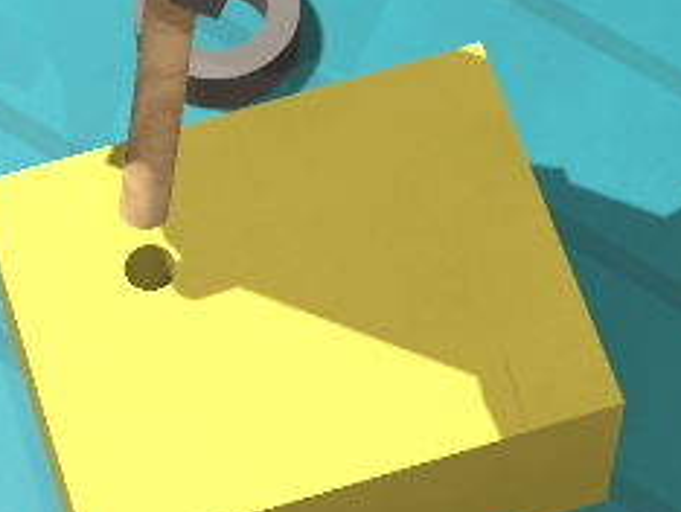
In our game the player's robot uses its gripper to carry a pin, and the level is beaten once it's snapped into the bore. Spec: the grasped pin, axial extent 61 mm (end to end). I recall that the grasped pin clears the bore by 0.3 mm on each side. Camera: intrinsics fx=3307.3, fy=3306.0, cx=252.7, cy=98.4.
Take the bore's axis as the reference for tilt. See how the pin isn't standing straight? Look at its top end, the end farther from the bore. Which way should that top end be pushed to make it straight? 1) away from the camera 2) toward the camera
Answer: 2
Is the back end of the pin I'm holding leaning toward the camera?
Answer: No.
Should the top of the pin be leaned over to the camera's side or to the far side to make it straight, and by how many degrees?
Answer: To the camera's side, 15 degrees.
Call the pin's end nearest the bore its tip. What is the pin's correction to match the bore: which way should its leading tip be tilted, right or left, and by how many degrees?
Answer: Right, 9 degrees
